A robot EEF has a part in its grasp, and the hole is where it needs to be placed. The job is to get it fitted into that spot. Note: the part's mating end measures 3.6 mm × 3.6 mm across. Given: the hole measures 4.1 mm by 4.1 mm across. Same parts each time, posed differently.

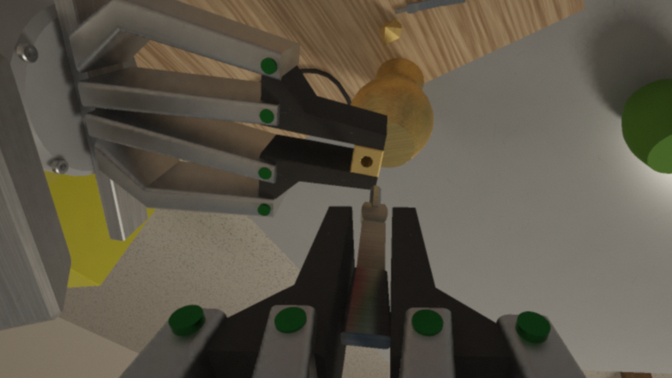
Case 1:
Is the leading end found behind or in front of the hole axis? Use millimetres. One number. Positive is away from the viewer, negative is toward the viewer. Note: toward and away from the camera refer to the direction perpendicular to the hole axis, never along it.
+7
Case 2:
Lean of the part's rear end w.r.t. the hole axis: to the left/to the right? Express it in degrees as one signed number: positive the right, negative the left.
+0.6
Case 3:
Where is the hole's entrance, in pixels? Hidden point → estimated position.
(366, 161)
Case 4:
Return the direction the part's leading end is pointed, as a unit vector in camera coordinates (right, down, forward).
[0.01, -0.51, 0.86]

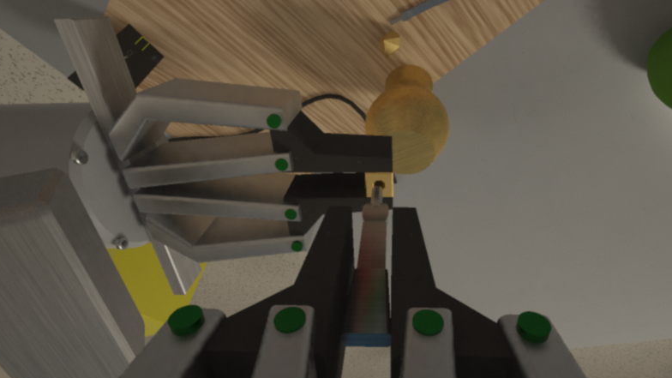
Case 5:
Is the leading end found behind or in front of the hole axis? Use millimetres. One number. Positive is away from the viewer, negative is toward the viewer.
-3
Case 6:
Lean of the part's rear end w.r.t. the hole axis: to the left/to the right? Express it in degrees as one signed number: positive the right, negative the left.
0.0
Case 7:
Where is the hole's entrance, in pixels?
(379, 185)
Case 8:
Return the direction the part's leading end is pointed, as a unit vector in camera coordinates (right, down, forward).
[0.02, -0.51, 0.86]

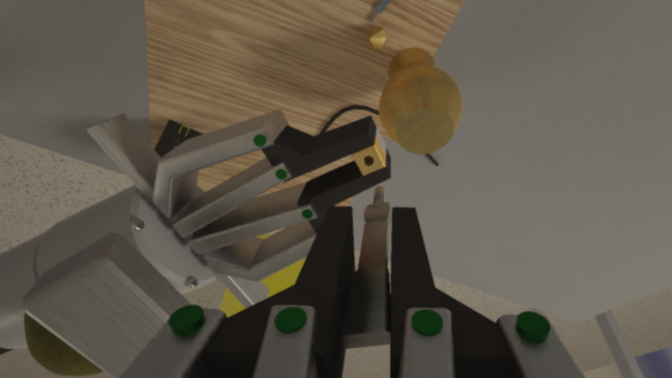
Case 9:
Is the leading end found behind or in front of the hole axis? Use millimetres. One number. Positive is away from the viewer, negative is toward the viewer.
0
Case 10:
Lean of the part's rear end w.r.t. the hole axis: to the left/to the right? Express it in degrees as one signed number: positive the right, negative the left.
-0.9
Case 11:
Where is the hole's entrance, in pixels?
(368, 161)
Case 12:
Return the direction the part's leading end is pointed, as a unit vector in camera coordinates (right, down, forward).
[0.03, -0.51, 0.86]

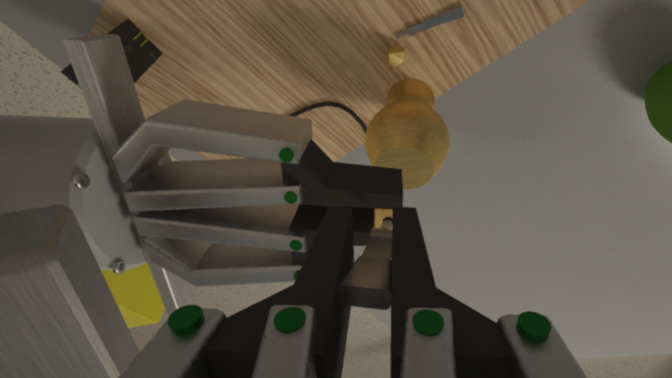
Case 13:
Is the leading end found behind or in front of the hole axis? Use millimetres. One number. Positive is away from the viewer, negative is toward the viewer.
-1
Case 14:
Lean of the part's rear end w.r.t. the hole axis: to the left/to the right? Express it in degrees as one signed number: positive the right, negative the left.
-3.6
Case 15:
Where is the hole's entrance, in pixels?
(387, 221)
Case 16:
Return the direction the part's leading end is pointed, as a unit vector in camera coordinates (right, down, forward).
[0.07, -0.17, 0.98]

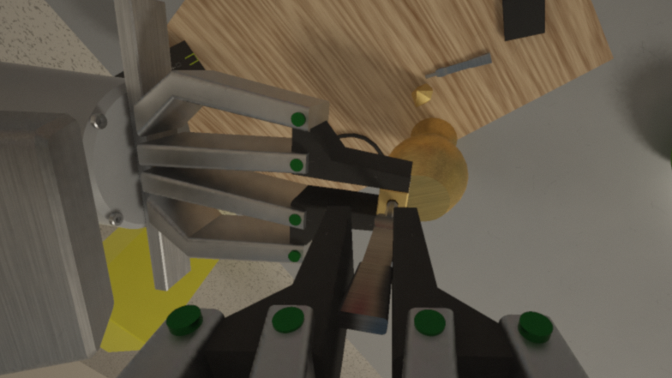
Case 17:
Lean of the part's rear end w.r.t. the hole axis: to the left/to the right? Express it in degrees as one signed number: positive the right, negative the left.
0.0
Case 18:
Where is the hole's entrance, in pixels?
(392, 204)
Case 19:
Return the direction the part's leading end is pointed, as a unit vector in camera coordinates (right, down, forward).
[0.11, -0.36, 0.93]

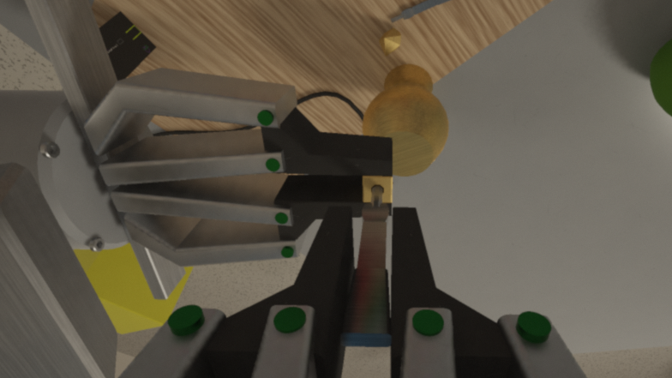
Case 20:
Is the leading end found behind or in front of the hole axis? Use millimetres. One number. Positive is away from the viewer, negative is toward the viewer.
0
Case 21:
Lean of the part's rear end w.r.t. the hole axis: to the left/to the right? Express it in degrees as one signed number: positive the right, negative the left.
0.0
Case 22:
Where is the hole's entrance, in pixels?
(377, 190)
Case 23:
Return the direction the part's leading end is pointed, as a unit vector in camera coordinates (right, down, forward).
[0.02, -0.51, 0.86]

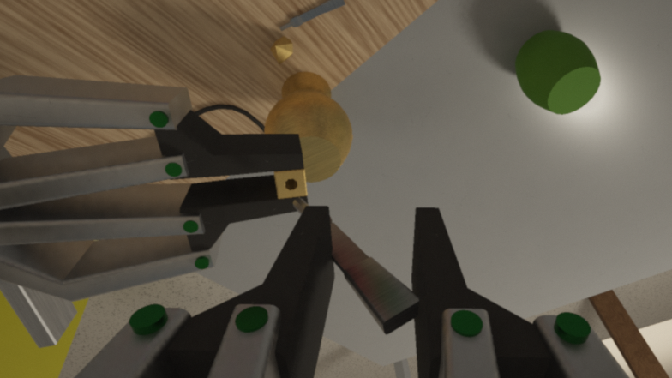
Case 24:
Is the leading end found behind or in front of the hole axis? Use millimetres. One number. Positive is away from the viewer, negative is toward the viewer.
+3
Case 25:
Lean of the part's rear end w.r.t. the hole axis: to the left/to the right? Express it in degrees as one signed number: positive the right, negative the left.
+16.9
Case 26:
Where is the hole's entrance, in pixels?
(291, 184)
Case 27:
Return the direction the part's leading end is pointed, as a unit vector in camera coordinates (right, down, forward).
[-0.52, -0.38, 0.76]

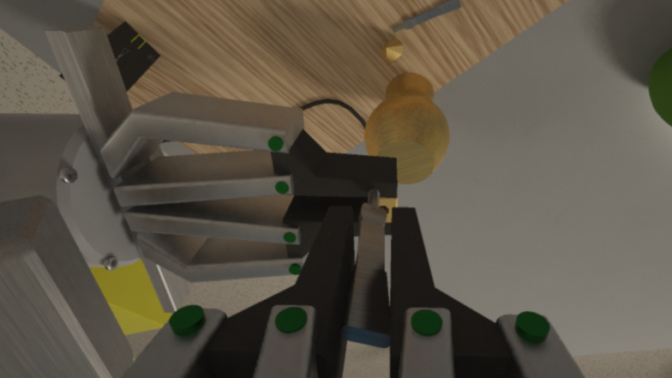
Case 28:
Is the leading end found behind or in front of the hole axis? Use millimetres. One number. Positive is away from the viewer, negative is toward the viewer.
-7
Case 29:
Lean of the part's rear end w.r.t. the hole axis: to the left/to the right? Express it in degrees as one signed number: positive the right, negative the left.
+1.1
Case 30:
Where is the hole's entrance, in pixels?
(382, 210)
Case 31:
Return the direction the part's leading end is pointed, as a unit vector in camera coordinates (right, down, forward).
[0.00, -0.48, 0.87]
